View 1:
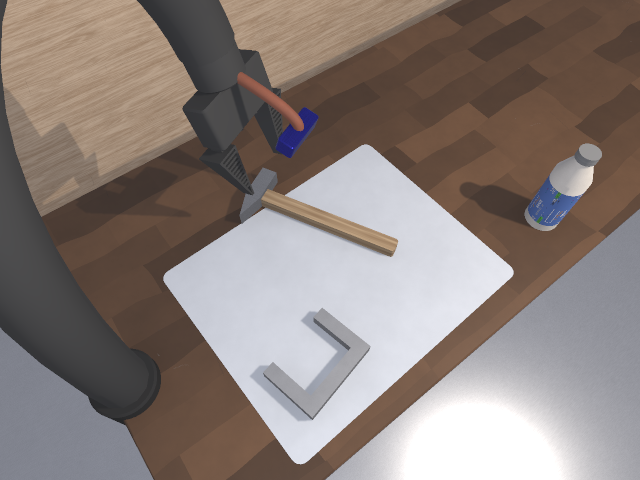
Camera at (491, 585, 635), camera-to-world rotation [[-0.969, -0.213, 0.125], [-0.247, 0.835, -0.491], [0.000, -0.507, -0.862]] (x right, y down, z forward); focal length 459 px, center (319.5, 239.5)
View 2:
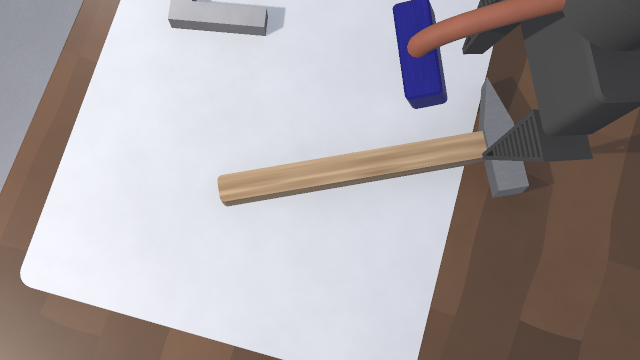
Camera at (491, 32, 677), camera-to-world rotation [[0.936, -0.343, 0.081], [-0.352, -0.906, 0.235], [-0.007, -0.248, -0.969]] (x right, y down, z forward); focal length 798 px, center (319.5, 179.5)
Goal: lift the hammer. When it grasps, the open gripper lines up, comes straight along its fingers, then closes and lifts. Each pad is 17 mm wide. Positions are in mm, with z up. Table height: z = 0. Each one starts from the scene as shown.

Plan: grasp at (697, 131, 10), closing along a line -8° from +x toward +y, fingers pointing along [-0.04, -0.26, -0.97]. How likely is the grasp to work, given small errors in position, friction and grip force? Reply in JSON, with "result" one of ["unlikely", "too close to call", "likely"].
{"result": "likely"}

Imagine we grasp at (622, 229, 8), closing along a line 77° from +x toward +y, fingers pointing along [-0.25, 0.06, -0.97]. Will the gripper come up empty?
Yes

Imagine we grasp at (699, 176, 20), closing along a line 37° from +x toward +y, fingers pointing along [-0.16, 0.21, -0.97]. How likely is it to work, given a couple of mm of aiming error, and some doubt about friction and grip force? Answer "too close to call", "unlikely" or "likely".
too close to call

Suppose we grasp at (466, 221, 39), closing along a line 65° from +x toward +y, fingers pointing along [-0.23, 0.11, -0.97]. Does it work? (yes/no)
no

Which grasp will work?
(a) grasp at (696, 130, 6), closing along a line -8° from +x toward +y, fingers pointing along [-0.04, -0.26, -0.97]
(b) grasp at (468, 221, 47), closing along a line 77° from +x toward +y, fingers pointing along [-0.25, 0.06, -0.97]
(a)

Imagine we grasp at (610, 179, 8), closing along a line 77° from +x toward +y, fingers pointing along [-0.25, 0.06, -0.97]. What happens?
It swings in the fingers, since they grip too far from its center of mass.

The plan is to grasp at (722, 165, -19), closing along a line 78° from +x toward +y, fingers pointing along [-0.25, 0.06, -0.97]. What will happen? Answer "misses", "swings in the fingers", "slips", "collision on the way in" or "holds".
collision on the way in
